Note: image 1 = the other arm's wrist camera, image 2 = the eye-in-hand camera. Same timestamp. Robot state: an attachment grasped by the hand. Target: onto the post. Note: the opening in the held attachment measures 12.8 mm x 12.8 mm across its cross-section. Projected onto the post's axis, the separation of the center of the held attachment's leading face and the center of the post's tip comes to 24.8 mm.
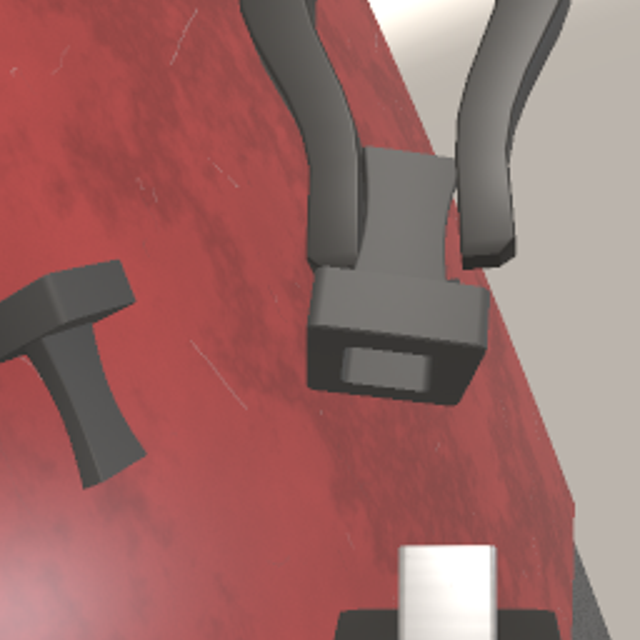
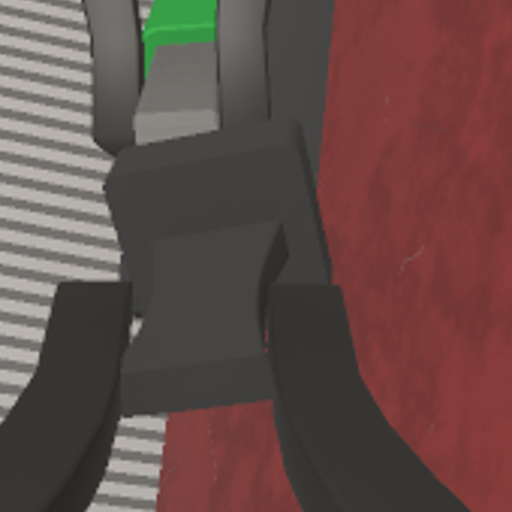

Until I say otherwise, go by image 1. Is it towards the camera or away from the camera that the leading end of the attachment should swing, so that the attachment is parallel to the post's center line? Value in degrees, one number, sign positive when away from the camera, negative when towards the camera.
1
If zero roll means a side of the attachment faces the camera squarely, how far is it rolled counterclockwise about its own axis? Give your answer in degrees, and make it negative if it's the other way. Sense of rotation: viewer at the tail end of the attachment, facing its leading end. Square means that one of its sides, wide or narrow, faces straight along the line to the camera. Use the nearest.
3
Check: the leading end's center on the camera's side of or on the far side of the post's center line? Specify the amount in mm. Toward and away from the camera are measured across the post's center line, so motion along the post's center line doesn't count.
Camera's side, 0.5 mm
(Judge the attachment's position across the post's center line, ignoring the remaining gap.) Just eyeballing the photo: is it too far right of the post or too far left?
It's too far left.
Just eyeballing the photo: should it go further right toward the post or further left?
It should go further right.
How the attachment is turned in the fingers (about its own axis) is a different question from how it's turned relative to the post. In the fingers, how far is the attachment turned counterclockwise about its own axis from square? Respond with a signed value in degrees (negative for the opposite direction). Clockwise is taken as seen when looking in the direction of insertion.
15
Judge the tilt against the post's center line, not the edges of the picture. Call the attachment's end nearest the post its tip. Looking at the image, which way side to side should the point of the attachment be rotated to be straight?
Right
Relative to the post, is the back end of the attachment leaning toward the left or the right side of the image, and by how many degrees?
Toward the right side, 4 degrees
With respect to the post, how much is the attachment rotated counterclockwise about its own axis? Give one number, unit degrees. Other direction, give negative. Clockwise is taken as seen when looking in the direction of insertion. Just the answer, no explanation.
9
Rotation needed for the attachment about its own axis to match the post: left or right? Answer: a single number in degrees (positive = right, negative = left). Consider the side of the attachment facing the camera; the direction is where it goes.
-9
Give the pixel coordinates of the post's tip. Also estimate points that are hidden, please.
[447, 553]
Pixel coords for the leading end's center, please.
[389, 370]
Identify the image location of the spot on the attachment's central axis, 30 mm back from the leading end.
[409, 187]
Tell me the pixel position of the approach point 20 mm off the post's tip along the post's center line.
[447, 405]
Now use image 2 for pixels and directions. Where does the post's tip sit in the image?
[177, 150]
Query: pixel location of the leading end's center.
[226, 216]
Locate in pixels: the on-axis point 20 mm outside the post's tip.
[166, 208]
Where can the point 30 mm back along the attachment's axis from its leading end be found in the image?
[197, 357]
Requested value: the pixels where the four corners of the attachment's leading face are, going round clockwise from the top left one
[113, 148], [299, 113], [335, 281], [161, 308]
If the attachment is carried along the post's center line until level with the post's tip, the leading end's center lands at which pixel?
[230, 141]
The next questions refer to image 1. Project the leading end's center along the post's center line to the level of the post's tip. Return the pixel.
[386, 552]
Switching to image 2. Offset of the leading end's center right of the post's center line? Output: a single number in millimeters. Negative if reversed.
7.6
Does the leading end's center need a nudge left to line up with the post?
Yes
